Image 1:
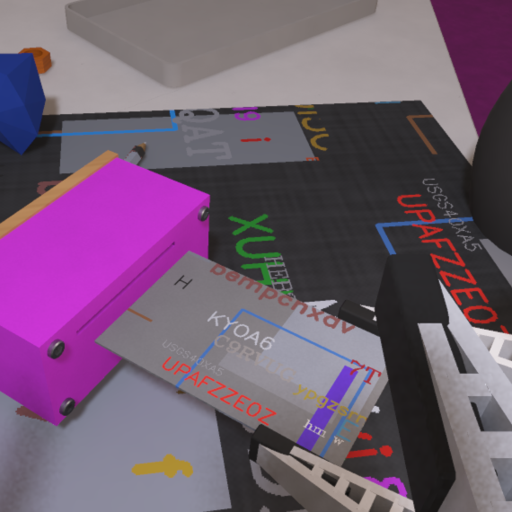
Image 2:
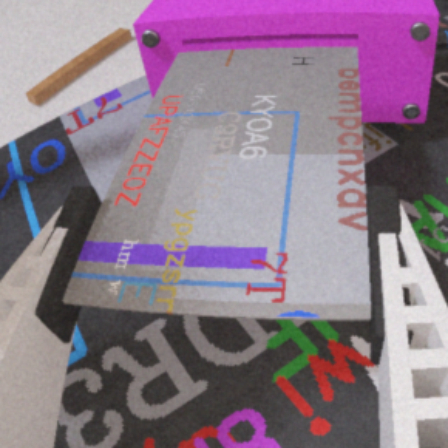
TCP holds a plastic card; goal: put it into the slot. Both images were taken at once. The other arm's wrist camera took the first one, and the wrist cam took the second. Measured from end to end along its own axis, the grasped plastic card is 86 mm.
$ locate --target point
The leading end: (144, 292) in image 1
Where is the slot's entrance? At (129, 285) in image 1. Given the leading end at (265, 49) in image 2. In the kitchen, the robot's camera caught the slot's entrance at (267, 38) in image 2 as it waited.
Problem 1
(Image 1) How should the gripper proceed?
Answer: It's lined up and straight, so push it straight in.
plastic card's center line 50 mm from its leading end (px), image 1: (269, 355)
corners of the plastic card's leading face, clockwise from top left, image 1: (96, 337), (186, 252), (186, 254), (97, 339)
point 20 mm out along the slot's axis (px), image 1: (176, 308)
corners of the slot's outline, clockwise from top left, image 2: (181, 39), (357, 33), (357, 40), (183, 45)
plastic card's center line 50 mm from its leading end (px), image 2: (235, 163)
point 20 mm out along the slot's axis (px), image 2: (258, 71)
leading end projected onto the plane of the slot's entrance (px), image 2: (268, 39)
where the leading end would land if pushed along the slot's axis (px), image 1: (130, 285)
